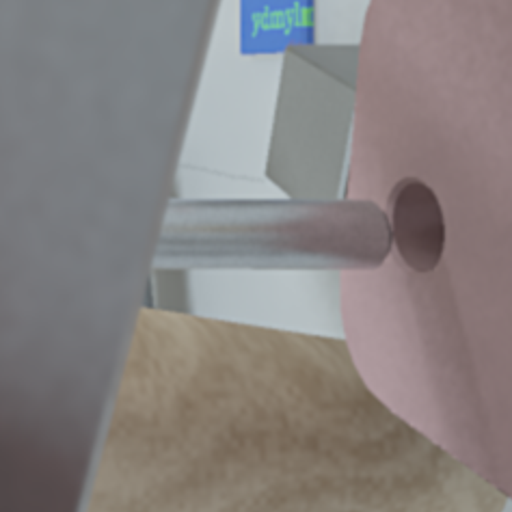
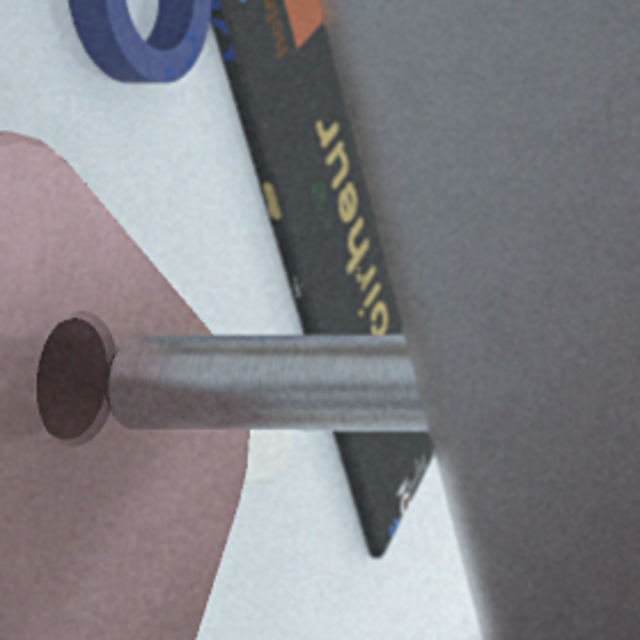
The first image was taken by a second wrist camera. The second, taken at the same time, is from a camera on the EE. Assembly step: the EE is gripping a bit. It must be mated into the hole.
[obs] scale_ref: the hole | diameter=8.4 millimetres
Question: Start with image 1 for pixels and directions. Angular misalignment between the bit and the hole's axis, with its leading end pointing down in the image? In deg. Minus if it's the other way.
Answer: 0
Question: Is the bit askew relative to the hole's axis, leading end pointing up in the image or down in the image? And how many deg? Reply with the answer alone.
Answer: 0°
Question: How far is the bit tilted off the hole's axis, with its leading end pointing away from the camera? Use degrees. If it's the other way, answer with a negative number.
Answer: 0
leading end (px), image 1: (375, 234)
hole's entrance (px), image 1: (413, 226)
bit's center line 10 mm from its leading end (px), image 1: (268, 234)
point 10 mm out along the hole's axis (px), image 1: (306, 227)
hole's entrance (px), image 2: (79, 378)
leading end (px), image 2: (127, 381)
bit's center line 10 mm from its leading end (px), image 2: (272, 382)
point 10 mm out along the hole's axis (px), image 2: (222, 379)
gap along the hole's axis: 3.8 mm
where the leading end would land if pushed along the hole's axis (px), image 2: (72, 381)
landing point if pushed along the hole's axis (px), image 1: (416, 234)
